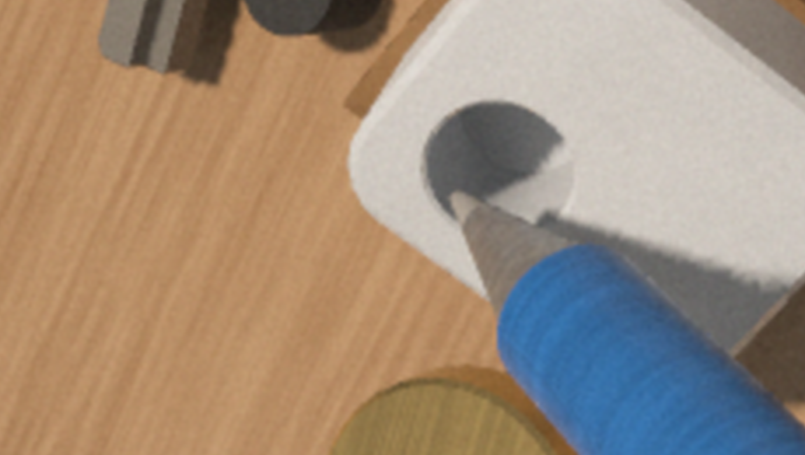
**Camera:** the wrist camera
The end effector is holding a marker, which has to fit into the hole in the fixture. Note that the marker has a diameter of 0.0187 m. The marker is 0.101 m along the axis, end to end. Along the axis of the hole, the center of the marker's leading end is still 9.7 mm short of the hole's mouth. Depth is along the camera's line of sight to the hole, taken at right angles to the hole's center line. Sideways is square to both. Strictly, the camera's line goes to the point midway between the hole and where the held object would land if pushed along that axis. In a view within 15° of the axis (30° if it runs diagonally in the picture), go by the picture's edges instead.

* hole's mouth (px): (499, 172)
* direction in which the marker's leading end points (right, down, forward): [-0.54, -0.34, 0.77]
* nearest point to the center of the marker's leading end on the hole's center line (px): (486, 204)
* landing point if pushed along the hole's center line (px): (471, 166)
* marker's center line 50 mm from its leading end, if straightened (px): (360, 405)
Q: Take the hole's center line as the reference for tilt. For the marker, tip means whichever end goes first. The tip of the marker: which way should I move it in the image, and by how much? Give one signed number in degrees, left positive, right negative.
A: -31.9°
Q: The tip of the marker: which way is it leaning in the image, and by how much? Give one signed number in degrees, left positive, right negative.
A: 31.9°
